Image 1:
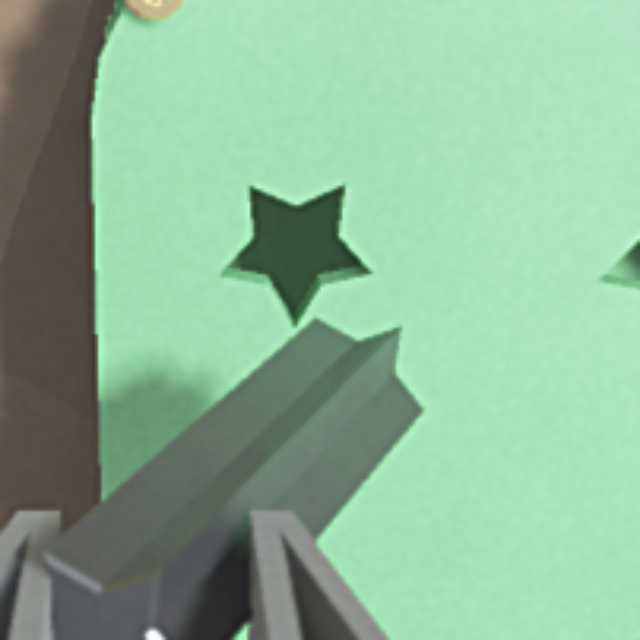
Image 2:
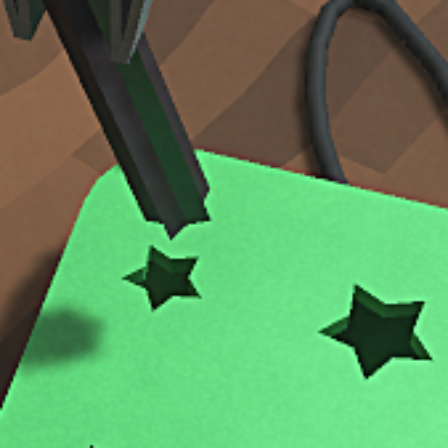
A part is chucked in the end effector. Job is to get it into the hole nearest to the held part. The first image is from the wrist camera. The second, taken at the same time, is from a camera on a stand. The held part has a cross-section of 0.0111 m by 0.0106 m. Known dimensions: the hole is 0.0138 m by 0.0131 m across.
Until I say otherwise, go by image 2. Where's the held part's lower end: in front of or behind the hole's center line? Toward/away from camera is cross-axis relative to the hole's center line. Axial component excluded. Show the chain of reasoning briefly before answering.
Image 2: tip at [182, 213], hole at [164, 277]
Image 1: tip at [357, 379], hole at [295, 250]
Let g be the gap along the axis, d the offset away from image 2's camera, and s the offset to the right in image 2
s ≈ 2.1 mm
In image 2 it looks 9.9 mm out along the axis: 0.6 g + 0.8 d = 9.9
In image 1 it looks 10.9 mm out along the axis: 0.25 g - 0.97 d + 0.04 s = 10.9
Solving: g = 23.3 mm, d = -5.1 mm
Answer: in front
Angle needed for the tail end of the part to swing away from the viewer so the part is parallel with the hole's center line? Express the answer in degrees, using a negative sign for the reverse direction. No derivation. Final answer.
-6
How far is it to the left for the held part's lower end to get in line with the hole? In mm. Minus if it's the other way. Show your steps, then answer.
Tip at [182, 213], hole at [164, 277]
Gap along the axis ≈ 23.5 mm
Pushed straight in, it lands at [176, 303]
Its miss has a component of 13.0 px to the right
Scale that way ≈ 6.07 px/mm
Offset = 13.0 / 6.07 = 2.1 mm
Answer: 2.1
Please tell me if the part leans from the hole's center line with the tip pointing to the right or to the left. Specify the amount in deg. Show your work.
Tip at [182, 213]
30 mm back along its center line: [117, 69]
If it were straight, that would be at [190, 77]
The difference has a component of 73.2 px to the left
At about 7.08 px/mm, that's 73.2 / 7.08 = 10.3 mm
Its tail end leans asin(10.3 / 30) = 20° that way, so its tip points to the right
Answer: right, 20°
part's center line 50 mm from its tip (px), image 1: [116, 624]
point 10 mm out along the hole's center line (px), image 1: [303, 278]
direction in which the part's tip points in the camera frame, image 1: [0.36, -0.36, 0.86]
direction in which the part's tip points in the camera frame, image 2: [0.33, 0.60, 0.73]
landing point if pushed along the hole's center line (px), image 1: [332, 300]
